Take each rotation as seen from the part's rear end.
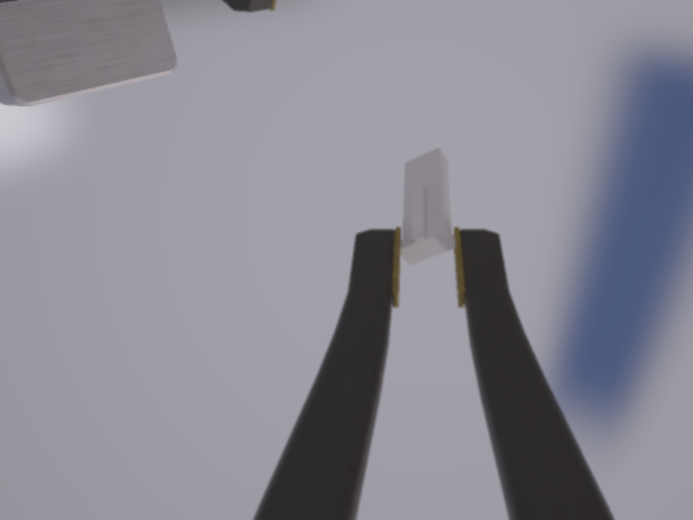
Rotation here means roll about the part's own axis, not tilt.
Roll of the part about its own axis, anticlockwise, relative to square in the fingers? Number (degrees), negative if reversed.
29.5
